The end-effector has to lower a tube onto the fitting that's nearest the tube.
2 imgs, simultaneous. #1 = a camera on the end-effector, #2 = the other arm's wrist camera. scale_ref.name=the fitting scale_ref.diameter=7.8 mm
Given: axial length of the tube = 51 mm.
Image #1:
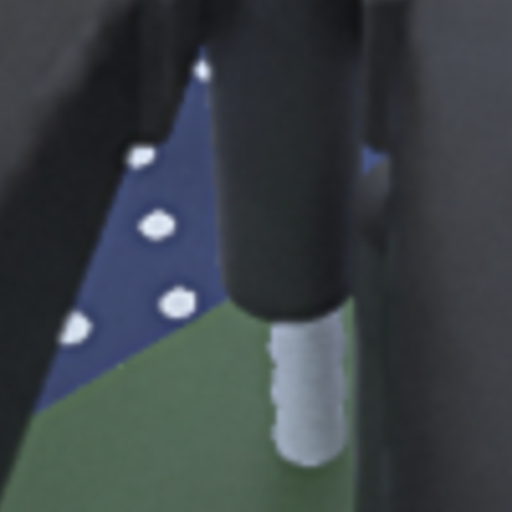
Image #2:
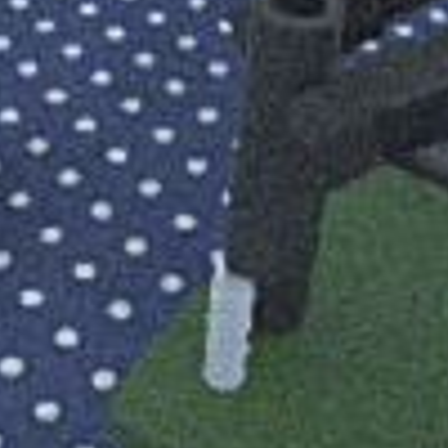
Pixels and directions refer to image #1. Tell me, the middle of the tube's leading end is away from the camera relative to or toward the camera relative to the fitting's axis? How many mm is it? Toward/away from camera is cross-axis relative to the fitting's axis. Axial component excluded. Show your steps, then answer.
Image #1: bottom at (290,268), fitting at (305,255)
Image #2: bottom at (261,255), fitting at (235,267)
Let g be the gap along the axis, d the offset away from image #1's camera, and s the offset to the right in image #1
s ≈ -1.4 mm
In image #1 it looks -1.2 mm out along the axis: 0.66 g + 0.76 d = -1.2
In image #2 it looks 2.5 mm out along the axis: 0.69 g - 0.35 d + 0.63 s = 2.5
Solving: g = 2.8 mm, d = -4.1 mm
Final answer: toward, 4.1 mm
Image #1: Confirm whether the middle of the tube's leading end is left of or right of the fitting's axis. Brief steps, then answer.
Bottom at (290,268), fitting at (305,255)
Gap along the axis ≈ 2.8 mm
Pushed straight on, it lands at (291,288)
Its miss has a component of 14.5 px left
Scale that way ≈ 10.45 px/mm
Offset = 14.5 / 10.45 = 1.4 mm
Final answer: left
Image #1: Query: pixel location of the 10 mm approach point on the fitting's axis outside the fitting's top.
(302,183)
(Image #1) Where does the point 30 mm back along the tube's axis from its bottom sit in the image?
(285,35)
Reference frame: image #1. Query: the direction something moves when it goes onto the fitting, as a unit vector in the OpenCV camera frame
[0.00, 0.80, 0.61]
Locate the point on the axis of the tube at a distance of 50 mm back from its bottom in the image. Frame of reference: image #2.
(298,9)
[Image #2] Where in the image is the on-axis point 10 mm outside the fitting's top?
(239,226)
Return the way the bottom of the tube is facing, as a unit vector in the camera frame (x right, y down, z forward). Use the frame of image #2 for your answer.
[-0.11, 0.69, 0.72]
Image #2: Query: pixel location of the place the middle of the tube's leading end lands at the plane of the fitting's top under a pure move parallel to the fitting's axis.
(259,267)
